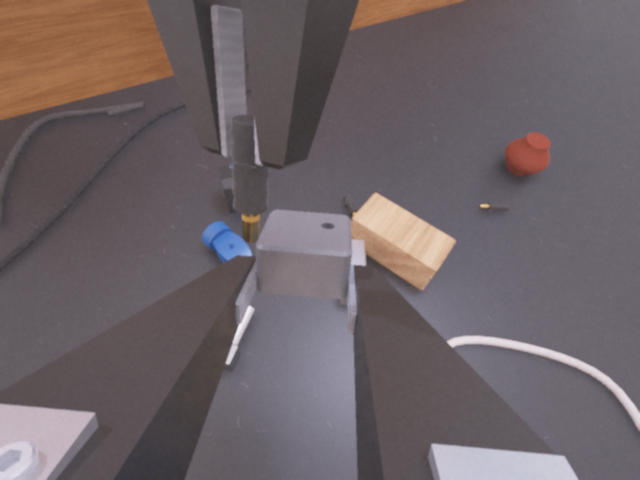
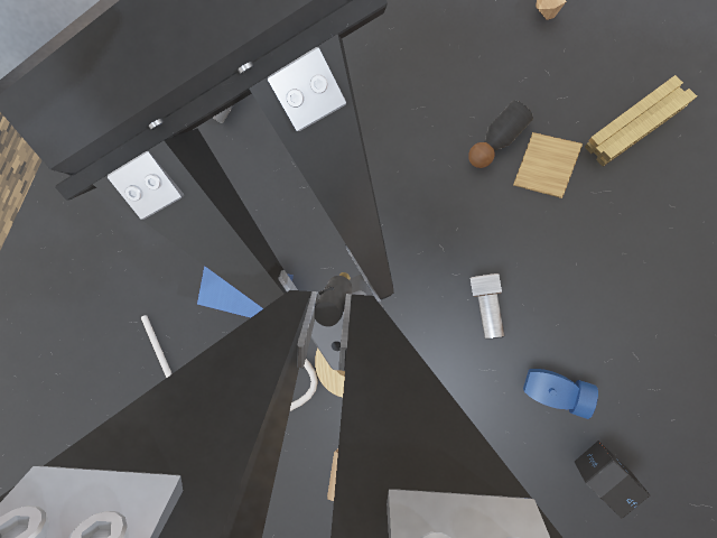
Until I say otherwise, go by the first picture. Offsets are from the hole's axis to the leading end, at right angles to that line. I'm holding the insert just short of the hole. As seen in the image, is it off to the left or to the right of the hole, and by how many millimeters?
To the left, 21.5 mm

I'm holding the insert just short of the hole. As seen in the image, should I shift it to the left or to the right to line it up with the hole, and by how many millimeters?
To the right, 21.5 mm

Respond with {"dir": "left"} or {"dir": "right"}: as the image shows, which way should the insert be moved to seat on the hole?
{"dir": "right"}

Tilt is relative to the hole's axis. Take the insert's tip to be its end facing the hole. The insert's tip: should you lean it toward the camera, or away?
toward

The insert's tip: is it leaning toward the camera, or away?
away

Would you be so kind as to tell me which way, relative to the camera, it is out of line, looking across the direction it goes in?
Toward the camera

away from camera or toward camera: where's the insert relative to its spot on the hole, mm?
toward camera, 25.7 mm

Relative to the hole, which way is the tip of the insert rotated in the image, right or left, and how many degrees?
Left, 2.1 degrees

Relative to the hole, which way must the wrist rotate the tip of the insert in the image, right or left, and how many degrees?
Right, 2.1 degrees

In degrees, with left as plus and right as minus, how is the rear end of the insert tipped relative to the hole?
-2.1°
